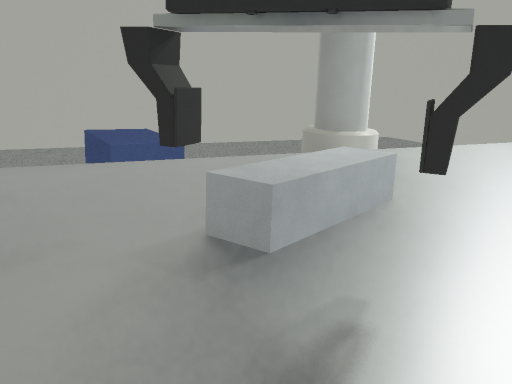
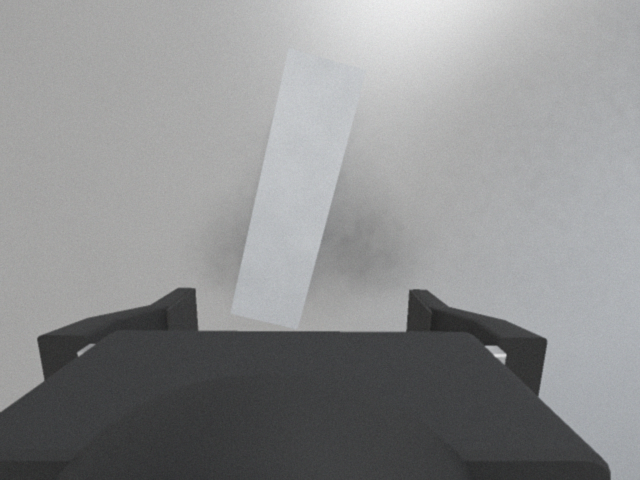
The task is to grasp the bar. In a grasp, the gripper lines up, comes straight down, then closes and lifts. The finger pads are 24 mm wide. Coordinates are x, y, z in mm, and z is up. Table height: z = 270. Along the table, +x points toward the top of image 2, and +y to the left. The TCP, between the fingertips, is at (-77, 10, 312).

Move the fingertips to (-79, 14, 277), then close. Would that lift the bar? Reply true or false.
true

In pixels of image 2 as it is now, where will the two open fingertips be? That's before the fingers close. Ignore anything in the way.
(213, 289) and (384, 290)

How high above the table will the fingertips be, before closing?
7 mm
